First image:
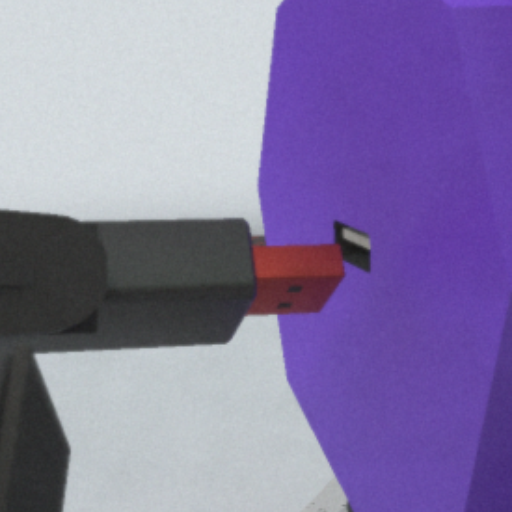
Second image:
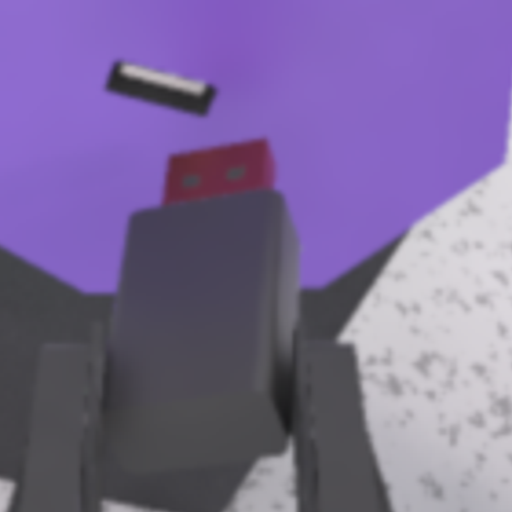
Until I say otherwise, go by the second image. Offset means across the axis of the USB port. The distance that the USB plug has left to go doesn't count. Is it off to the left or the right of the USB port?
right

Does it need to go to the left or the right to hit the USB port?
left

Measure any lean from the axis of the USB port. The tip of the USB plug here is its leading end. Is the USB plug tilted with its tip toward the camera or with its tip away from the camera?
It's tilted 4° with its tip away from the camera.

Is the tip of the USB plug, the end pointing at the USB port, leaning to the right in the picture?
Yes

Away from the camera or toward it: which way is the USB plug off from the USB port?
away

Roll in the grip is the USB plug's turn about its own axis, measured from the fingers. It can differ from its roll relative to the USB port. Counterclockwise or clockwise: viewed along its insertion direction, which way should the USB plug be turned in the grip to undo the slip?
It should be turned clockwise in the grip.

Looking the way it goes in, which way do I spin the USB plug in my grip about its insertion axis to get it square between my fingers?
Clockwise

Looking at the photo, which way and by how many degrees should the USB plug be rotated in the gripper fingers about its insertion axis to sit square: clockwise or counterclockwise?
clockwise, 16°

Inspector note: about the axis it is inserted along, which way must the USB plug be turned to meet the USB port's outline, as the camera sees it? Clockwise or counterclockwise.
clockwise

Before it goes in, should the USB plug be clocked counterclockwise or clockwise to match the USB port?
clockwise
